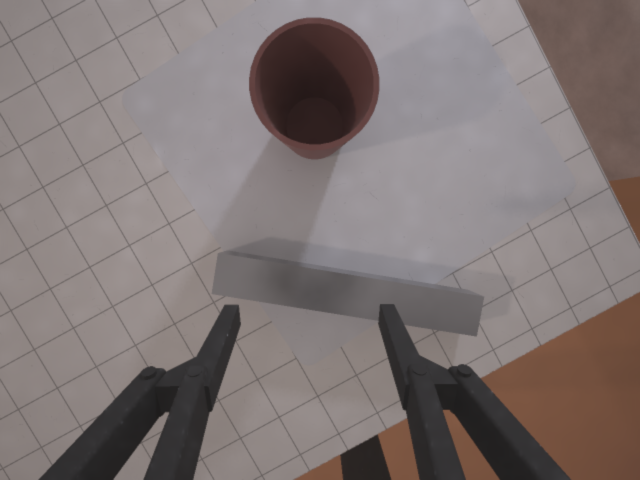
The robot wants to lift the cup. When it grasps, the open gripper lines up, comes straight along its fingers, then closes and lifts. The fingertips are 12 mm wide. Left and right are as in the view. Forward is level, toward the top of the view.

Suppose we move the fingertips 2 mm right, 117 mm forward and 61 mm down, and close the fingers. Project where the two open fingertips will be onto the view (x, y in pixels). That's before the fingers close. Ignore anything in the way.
(263, 103) and (365, 104)

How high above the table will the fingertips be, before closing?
77 mm

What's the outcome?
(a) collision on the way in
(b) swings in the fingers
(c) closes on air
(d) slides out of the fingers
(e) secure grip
a

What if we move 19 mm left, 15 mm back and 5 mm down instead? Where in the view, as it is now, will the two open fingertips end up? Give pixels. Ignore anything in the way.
(203, 343) and (338, 343)

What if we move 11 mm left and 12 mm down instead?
(223, 308) and (352, 308)

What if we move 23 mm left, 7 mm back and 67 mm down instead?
(226, 298) and (324, 298)

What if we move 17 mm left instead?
(203, 315) and (342, 314)
